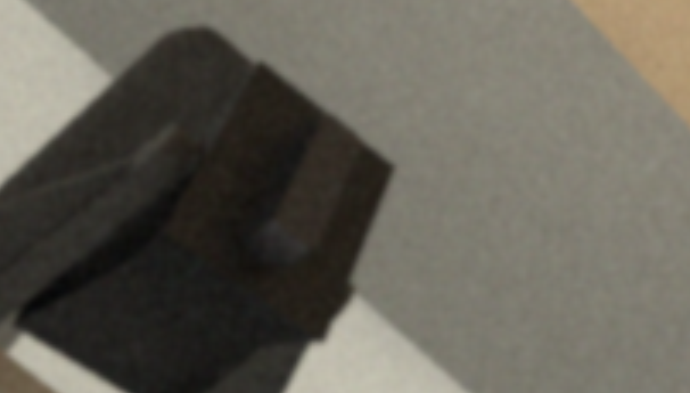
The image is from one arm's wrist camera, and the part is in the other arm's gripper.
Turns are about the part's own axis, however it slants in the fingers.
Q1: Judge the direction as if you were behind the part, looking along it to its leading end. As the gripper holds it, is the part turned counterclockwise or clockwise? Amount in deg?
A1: clockwise, 7°
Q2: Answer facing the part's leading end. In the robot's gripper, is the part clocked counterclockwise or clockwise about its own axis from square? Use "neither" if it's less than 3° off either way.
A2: counterclockwise
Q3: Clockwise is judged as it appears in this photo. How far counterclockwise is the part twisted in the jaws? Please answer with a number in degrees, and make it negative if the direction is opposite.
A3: 7
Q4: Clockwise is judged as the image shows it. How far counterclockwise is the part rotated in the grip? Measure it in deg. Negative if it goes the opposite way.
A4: 7
